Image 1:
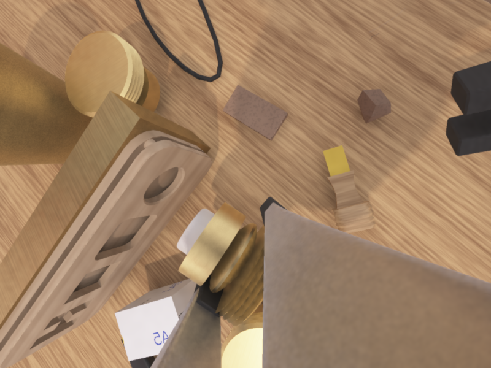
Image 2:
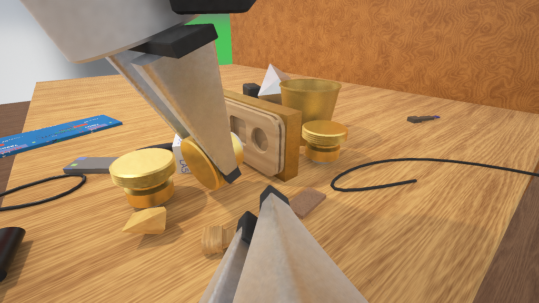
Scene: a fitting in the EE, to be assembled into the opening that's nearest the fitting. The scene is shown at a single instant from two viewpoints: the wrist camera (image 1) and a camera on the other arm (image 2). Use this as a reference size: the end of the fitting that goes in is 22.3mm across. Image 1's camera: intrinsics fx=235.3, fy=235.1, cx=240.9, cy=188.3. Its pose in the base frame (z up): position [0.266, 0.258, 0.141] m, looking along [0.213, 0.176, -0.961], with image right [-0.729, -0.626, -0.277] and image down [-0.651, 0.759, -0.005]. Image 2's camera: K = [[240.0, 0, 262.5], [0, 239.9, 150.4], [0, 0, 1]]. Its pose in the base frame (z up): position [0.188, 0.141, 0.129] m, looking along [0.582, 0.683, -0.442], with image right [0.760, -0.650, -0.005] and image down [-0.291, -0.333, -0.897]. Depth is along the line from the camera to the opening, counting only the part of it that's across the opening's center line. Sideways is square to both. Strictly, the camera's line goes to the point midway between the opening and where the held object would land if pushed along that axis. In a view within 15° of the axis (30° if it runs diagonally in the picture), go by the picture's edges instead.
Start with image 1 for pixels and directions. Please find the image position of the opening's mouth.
[165, 186]
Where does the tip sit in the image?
[190, 227]
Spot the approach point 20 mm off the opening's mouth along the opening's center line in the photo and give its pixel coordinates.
[192, 212]
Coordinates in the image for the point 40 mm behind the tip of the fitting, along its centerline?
[261, 274]
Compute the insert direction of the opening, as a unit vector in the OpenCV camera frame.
[-0.73, -0.65, 0.21]
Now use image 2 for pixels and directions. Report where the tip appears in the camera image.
[234, 142]
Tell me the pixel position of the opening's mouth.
[259, 140]
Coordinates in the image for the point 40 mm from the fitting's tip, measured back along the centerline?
[198, 166]
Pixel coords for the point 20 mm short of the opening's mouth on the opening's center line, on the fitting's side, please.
[242, 146]
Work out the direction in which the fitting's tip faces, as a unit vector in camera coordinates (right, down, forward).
[0.67, -0.50, 0.55]
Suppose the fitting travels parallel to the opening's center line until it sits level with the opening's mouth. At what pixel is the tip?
[256, 135]
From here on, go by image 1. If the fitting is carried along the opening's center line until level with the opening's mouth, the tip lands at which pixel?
[156, 192]
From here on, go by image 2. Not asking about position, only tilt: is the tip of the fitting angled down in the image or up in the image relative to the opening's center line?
up
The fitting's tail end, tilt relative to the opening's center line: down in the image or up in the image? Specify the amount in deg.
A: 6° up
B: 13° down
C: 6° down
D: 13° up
B
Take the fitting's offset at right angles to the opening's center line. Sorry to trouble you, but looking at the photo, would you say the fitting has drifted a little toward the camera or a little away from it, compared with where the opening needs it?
away
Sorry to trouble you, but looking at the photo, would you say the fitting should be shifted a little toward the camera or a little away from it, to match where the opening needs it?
toward
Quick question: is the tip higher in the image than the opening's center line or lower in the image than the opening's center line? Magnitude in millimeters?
higher, 5.4 mm
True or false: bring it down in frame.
True
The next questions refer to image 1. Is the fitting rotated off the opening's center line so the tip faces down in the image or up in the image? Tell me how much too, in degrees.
down, 10°
